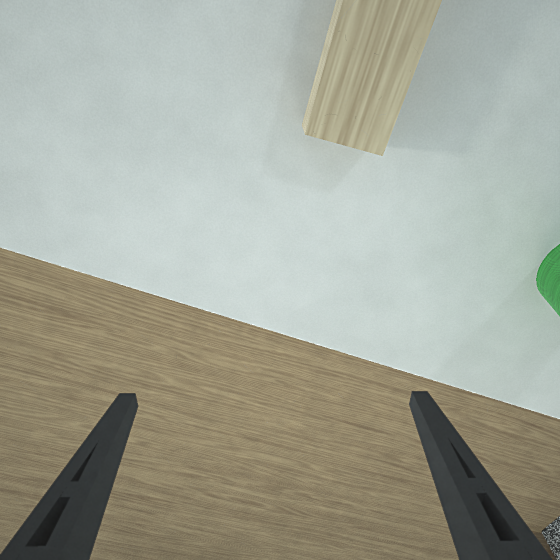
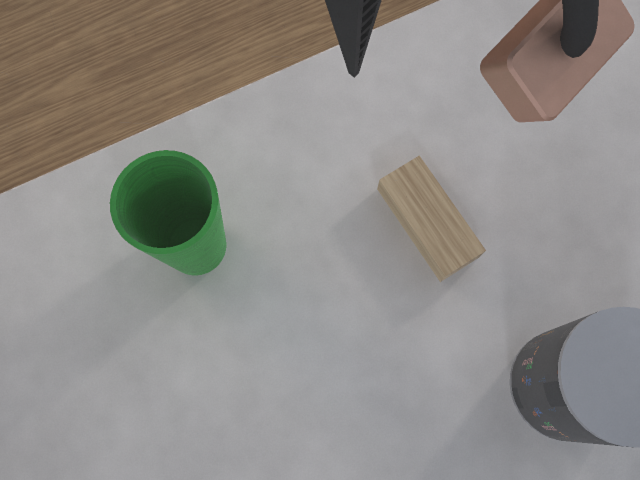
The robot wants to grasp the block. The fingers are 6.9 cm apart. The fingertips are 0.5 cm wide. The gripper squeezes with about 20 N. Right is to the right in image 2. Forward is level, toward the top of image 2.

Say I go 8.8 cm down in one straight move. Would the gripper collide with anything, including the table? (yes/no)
no
